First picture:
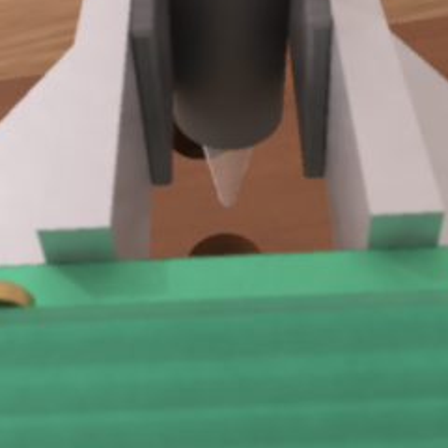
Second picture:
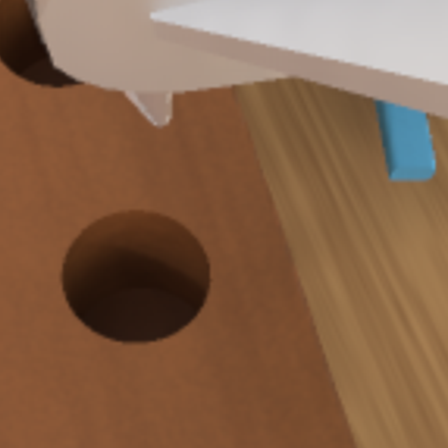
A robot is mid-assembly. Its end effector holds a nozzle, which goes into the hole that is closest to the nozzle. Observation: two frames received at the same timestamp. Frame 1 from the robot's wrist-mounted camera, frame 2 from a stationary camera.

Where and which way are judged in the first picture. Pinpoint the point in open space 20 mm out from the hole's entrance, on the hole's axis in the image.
(220, 214)
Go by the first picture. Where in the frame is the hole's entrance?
(225, 272)
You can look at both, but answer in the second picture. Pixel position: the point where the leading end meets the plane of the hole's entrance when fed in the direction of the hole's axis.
(168, 260)
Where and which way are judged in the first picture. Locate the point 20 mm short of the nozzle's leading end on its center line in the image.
(228, 104)
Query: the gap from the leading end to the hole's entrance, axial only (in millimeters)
30
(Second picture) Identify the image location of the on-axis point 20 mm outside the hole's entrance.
(128, 183)
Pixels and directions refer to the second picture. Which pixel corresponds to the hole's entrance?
(135, 276)
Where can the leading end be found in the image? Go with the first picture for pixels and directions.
(227, 201)
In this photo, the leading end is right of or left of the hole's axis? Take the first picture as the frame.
Right
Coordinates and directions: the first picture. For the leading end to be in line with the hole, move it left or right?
Left
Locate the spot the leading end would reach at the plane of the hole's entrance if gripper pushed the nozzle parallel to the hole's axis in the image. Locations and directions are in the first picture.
(233, 291)
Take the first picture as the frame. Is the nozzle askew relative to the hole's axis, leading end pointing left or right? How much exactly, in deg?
3° left
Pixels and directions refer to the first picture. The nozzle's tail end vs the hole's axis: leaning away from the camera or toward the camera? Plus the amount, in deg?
8° away
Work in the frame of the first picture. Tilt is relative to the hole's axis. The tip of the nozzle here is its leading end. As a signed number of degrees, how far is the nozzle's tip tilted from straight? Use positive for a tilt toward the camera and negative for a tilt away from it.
+8°
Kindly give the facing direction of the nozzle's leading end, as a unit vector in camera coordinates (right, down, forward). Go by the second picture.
[0.33, 0.49, 0.81]
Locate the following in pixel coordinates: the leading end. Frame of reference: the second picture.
(160, 117)
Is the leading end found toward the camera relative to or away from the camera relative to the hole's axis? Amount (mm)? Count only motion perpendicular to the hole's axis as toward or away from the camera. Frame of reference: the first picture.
3 mm toward
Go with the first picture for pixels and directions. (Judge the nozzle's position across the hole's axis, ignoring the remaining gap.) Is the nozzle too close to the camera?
Yes.
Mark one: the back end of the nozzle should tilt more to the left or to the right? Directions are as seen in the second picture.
right
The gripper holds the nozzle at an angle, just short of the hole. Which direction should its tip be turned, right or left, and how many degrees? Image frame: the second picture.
Left, 8 degrees
